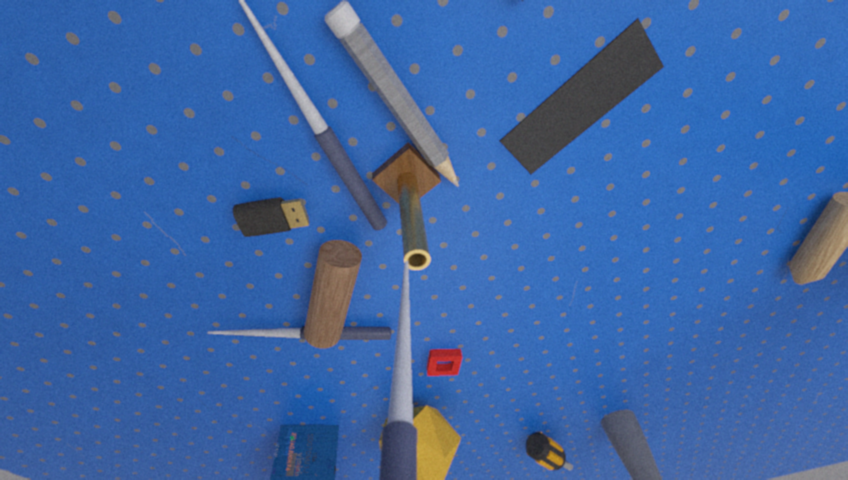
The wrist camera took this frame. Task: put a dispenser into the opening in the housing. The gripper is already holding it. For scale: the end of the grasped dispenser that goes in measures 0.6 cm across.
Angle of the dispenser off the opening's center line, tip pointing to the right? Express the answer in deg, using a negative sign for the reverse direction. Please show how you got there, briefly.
Tip at (406, 262)
50 mm back along its center line: (400, 413)
If it were straight, that would be at (419, 403)
The difference has a component of 20.6 px to the left
At about 4.23 px/mm, that's 20.6 / 4.23 = 4.9 mm
Its rear end leans asin(4.9 / 50) = 6° that way, so its tip points to the right
Final answer: 6
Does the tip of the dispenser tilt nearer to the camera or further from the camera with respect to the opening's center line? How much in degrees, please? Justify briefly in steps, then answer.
Tip at (406, 262)
50 mm back along its center line: (400, 413)
If it were straight, that would be at (419, 403)
The difference has a component of 9.2 px further from the camera
At about 2.19 px/mm, that's 9.2 / 2.19 = 4.2 mm
Its rear end leans asin(4.2 / 50) = 5° that way, so its tip points nearer to the camera
Final answer: 5 degrees nearer
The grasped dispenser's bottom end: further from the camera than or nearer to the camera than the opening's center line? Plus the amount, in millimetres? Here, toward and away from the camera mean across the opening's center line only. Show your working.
Tip at (406, 262), opening at (417, 260)
Gap along the axis ≈ 3.3 mm
Pushed straight in, it lands at (405, 255)
Its miss has a component of 5.6 px nearer to the camera
Scale that way ≈ 2.21 px/mm
Offset = 5.6 / 2.21 = 2.5 mm
Final answer: 2.5 mm nearer
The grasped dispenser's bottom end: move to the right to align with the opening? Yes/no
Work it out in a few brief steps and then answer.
Tip at (406, 262), opening at (417, 260)
Gap along the axis ≈ 3.3 mm
Pushed straight in, it lands at (405, 255)
Its miss has a component of 10.9 px to the left
Scale that way ≈ 2.92 px/mm
Offset = 10.9 / 2.92 = 3.7 mm
Final answer: yes
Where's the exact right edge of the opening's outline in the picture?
(426, 259)
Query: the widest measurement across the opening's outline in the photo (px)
20
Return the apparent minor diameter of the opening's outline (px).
15
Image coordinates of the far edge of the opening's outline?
(417, 267)
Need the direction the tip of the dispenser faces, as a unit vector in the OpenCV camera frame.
[0.00, -0.69, 0.73]
